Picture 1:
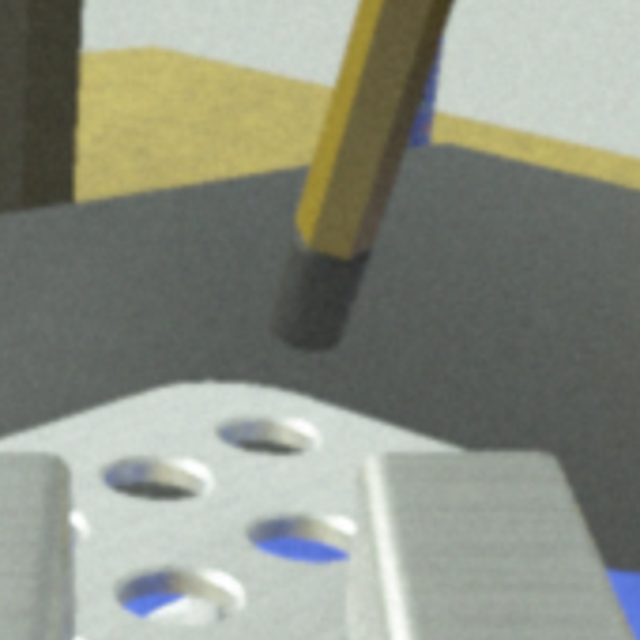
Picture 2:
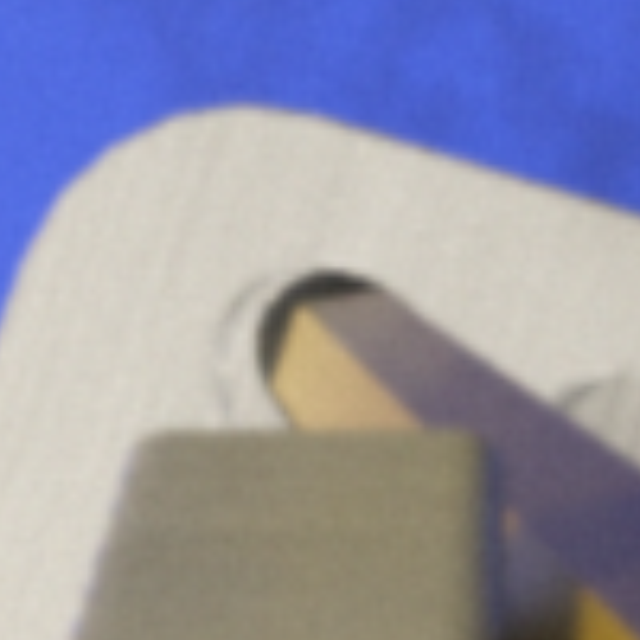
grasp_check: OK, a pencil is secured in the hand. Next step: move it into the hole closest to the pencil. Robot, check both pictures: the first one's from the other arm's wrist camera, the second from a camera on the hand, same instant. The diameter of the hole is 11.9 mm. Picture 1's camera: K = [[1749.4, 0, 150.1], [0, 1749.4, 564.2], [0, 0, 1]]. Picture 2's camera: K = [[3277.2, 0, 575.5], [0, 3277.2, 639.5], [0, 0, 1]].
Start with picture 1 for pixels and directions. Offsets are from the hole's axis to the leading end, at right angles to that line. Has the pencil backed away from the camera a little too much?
No
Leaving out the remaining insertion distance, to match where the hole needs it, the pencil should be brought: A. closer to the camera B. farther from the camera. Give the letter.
B
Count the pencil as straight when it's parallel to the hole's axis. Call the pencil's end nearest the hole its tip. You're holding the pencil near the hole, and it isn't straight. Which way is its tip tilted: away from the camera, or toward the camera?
away
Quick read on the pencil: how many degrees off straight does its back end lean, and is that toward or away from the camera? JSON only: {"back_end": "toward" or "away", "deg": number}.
{"back_end": "toward", "deg": 22}
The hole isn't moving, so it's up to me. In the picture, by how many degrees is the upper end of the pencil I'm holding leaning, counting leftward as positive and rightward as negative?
-9°
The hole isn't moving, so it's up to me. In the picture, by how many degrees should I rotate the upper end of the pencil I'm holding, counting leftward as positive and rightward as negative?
9°
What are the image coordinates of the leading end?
[303, 332]
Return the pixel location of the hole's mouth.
[268, 434]
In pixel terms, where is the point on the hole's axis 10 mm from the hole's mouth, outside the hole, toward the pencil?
[276, 355]
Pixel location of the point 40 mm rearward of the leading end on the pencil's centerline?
[399, 25]
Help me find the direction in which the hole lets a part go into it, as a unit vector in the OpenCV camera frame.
[-0.07, 0.90, 0.43]
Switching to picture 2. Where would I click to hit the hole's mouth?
[312, 362]
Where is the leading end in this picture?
[332, 347]
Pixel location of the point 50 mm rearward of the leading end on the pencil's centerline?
[432, 448]
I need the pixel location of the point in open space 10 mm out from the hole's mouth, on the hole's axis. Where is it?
[282, 322]
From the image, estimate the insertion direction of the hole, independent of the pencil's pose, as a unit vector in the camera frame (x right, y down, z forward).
[0.10, 0.15, 0.98]
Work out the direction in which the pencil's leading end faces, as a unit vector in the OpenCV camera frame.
[-0.16, -0.17, 0.97]
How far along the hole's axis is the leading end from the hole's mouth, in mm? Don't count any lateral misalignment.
14.3 mm
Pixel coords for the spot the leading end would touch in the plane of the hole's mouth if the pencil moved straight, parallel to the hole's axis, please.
[372, 401]
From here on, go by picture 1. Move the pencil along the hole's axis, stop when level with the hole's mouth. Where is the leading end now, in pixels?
[290, 447]
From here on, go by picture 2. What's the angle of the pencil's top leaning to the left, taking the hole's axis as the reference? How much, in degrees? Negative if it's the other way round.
-14
